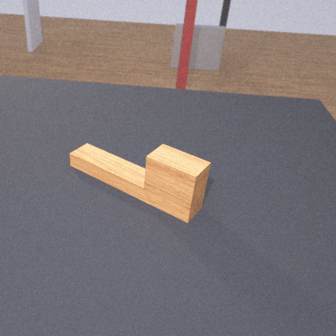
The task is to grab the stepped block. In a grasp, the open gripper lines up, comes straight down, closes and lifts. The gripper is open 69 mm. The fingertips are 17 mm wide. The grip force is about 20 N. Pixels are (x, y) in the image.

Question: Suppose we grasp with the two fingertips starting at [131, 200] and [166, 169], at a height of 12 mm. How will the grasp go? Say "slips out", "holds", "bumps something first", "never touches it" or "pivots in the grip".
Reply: holds
